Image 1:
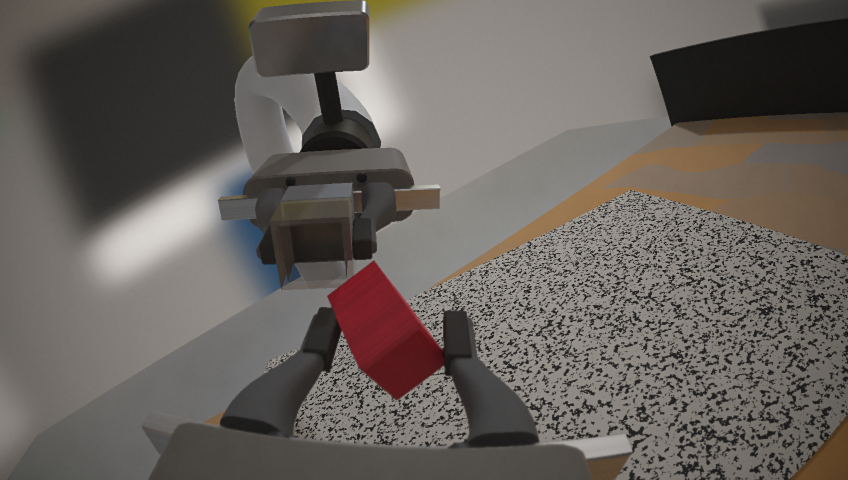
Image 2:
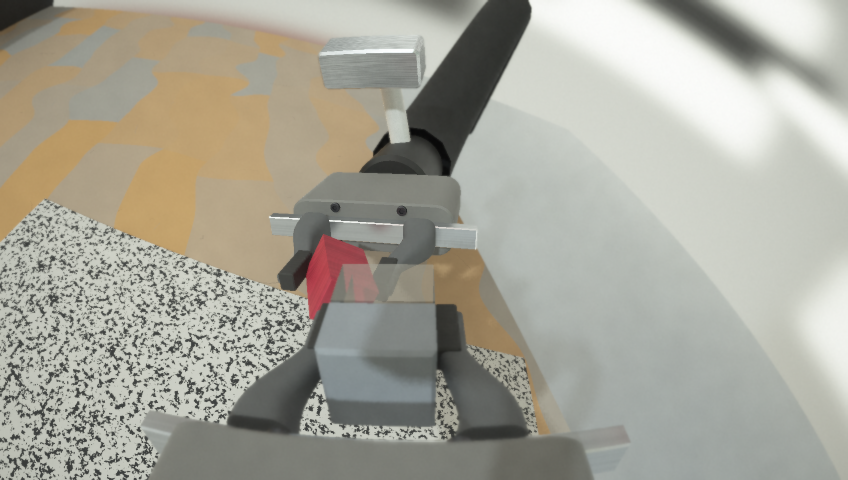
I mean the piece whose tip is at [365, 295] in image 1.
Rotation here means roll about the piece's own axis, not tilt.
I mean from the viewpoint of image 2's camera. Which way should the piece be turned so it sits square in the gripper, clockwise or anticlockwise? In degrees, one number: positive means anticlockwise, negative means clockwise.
30
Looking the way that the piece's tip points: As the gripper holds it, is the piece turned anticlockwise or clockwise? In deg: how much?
30 deg anticlockwise
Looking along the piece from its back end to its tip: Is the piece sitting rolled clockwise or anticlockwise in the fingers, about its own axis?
anticlockwise
